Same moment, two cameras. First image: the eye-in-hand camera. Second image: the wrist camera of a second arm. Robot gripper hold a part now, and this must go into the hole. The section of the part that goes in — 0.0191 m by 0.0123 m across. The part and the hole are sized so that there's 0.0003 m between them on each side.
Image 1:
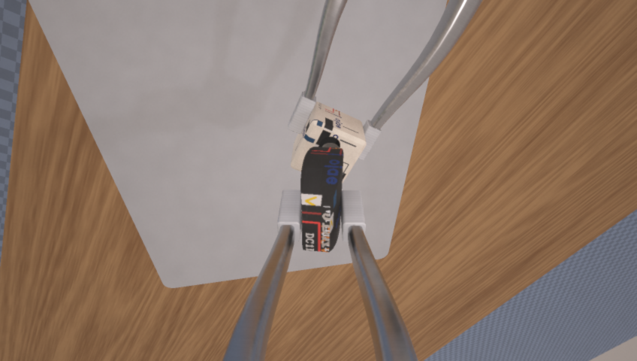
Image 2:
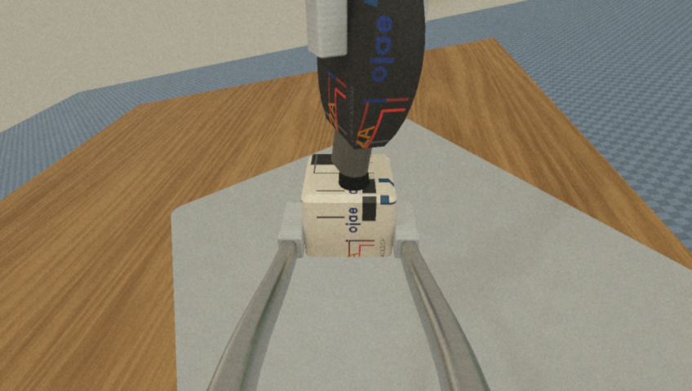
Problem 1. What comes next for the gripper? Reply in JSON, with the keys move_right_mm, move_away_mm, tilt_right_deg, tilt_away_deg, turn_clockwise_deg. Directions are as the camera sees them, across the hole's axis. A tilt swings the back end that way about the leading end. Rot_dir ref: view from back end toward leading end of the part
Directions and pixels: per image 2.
{"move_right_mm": 2.0, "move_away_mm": -0.2, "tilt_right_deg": -7, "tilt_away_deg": 0, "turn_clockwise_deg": 25}
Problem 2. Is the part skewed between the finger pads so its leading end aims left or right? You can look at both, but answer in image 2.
left
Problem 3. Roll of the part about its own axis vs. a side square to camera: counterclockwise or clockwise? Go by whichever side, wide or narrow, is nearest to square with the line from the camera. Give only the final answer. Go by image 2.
counterclockwise
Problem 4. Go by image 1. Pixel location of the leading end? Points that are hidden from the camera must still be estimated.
[330, 155]
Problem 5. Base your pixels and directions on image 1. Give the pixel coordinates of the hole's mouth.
[327, 149]
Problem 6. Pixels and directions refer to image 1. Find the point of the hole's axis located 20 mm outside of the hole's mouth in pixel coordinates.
[328, 167]
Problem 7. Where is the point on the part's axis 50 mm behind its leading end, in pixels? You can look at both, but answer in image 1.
[321, 203]
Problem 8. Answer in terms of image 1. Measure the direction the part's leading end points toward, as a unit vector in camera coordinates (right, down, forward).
[0.12, -0.53, 0.84]
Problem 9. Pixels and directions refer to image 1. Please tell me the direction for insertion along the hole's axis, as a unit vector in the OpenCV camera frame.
[0.01, -0.58, 0.82]
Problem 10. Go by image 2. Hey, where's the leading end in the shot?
[349, 165]
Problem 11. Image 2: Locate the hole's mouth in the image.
[353, 178]
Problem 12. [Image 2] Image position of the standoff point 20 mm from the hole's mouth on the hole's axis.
[354, 134]
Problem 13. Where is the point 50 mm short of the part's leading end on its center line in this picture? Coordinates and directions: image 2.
[367, 37]
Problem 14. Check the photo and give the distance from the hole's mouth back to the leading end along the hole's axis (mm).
5.8 mm
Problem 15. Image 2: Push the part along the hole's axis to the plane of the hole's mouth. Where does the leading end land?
[349, 178]
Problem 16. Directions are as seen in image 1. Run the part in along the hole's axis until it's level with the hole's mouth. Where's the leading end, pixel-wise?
[330, 151]
